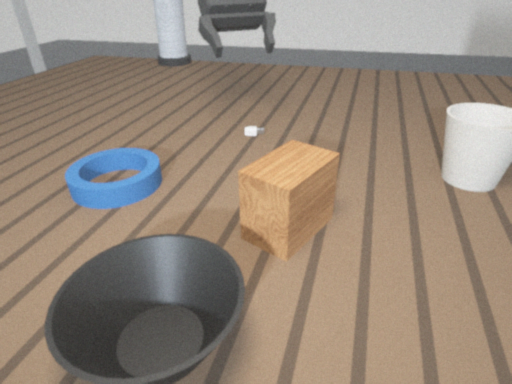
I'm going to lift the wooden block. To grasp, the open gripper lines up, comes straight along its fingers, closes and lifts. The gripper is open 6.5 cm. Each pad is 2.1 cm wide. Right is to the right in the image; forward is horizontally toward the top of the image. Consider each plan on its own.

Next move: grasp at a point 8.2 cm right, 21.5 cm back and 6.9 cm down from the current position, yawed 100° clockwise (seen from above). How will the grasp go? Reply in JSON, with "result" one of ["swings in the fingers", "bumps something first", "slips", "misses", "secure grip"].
{"result": "slips"}

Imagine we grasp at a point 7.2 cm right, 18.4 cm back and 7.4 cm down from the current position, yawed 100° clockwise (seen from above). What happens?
A finger hits the wooden block on the way in.

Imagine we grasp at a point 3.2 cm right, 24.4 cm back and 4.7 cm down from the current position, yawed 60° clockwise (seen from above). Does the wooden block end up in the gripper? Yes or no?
Yes

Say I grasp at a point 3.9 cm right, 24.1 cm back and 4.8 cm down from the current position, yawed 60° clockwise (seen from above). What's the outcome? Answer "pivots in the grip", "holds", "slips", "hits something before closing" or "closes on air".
holds

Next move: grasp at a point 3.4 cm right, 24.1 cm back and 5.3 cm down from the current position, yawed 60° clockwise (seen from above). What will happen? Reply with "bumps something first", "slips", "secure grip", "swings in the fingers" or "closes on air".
secure grip

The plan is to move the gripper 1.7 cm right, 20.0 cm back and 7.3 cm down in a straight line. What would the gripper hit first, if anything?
The wooden block

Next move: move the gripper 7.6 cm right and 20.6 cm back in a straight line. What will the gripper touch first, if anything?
Nothing

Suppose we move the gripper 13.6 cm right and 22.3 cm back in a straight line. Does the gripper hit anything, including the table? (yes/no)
no
